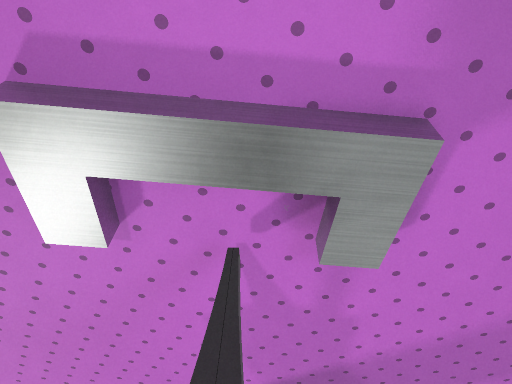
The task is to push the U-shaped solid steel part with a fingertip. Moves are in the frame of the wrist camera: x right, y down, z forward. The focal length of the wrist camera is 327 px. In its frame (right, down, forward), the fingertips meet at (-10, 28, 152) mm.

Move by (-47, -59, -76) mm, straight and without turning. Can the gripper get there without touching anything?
Yes.

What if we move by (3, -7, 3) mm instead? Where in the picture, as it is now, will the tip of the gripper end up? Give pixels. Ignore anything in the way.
(240, 236)

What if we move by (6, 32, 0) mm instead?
(247, 322)
